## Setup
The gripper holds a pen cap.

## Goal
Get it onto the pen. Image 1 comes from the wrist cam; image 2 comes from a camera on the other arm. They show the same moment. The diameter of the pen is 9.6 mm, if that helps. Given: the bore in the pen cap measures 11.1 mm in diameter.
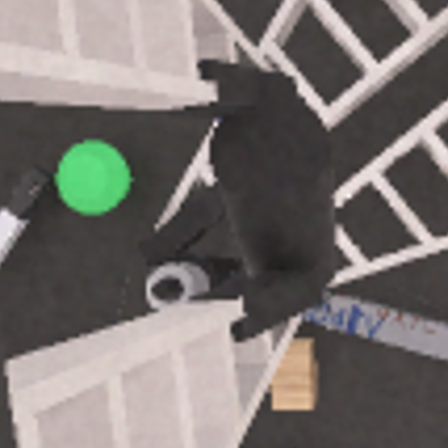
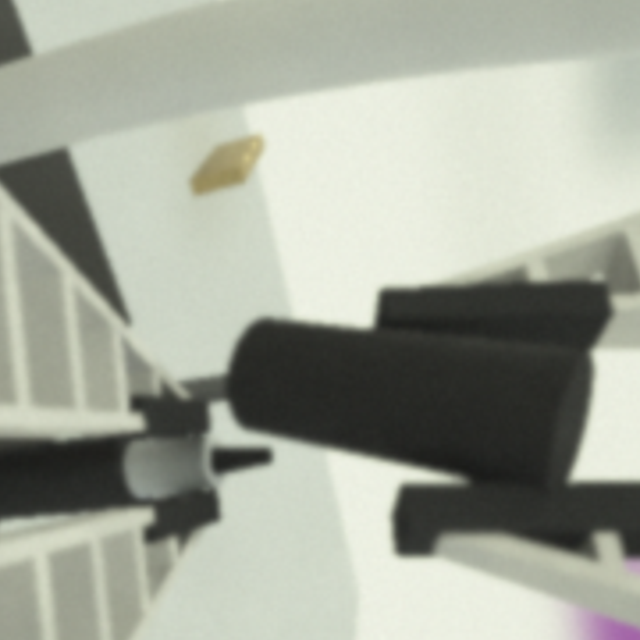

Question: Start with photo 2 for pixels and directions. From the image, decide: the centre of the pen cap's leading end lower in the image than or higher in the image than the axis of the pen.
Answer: higher
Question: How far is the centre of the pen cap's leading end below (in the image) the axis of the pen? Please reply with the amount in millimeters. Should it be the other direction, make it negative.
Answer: -11.3
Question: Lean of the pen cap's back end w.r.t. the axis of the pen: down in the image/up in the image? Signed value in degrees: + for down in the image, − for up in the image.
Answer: 16
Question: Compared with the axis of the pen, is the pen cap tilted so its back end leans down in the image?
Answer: yes
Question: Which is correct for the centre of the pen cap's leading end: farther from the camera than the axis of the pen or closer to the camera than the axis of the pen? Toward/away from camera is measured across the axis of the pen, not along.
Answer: closer
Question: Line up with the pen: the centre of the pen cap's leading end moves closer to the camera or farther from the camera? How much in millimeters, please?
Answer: farther, 19.9 mm
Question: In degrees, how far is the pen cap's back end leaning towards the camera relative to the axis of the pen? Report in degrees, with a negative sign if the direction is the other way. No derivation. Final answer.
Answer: 13
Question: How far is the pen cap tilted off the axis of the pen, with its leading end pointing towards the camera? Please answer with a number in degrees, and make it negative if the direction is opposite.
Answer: -13
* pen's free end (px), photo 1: (159, 290)
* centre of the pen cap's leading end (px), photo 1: (292, 260)
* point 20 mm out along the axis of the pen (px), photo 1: (130, 293)
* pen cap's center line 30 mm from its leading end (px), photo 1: (274, 171)
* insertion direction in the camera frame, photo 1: [0.05, 0.07, 1.00]
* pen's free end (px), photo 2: (270, 455)
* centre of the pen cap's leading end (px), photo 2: (258, 374)
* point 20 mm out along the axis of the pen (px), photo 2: (402, 441)
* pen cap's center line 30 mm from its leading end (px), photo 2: (505, 415)
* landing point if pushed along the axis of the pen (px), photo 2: (207, 382)
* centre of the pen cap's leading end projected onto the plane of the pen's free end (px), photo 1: (294, 261)
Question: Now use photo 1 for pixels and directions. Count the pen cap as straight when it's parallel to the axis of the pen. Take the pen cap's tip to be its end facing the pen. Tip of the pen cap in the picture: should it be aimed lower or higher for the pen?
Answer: higher
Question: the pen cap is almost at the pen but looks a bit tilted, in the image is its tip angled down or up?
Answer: its tip is angled down.
